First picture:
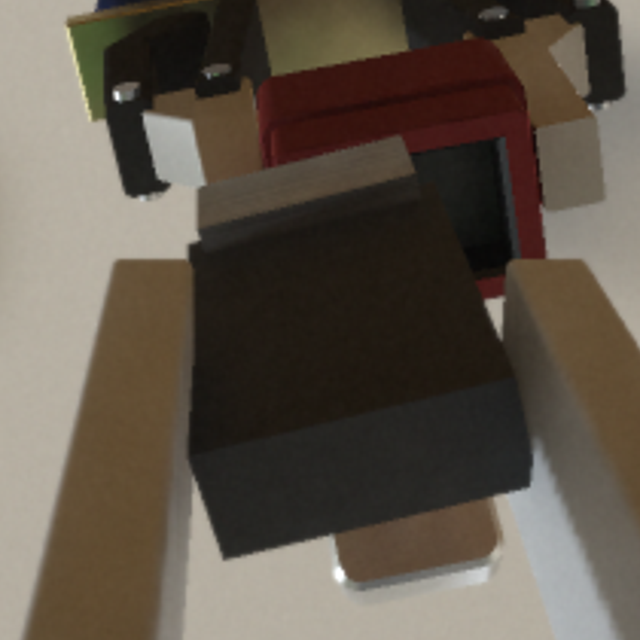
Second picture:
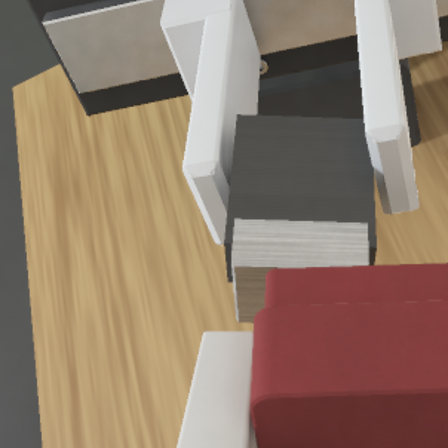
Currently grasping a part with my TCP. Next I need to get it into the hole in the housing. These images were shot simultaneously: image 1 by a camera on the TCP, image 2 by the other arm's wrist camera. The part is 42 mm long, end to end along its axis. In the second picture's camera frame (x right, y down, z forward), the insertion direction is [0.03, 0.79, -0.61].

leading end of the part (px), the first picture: (315, 223)
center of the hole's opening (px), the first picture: (414, 223)
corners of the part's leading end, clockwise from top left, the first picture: (202, 185), (395, 136), (424, 260), (239, 306)
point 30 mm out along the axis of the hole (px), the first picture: (457, 356)
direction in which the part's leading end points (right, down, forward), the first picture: [-0.04, -0.36, 0.93]
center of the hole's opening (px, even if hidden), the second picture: (370, 317)
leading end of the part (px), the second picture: (299, 297)
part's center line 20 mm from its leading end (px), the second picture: (301, 215)
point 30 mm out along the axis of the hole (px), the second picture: (361, 190)
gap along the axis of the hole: 11.8 mm
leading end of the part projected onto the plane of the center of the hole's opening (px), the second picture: (299, 350)
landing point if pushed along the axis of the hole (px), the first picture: (309, 180)
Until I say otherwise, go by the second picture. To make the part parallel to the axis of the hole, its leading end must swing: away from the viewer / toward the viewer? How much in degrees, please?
2.5 deg toward
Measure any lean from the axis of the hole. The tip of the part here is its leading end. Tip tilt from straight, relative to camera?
2.5° away from the camera.
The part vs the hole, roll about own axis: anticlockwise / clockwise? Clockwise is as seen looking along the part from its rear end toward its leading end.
anticlockwise
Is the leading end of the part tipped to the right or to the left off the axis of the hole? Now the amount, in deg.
1.4 deg left
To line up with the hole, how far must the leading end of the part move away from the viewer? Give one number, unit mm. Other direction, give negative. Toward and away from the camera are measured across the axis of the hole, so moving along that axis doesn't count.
-8.4
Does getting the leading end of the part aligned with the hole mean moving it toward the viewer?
yes
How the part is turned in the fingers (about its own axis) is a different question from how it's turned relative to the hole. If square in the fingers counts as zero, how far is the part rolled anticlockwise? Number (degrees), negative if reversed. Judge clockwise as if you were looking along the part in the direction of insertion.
+14.8
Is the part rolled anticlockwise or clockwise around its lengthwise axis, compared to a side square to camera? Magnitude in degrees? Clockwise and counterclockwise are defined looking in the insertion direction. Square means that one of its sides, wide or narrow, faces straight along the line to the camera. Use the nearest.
0.2 deg clockwise
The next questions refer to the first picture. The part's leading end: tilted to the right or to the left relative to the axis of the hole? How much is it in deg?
1.3 deg left
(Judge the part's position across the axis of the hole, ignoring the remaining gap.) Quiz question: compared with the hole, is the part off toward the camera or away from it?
Toward it
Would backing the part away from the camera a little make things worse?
No
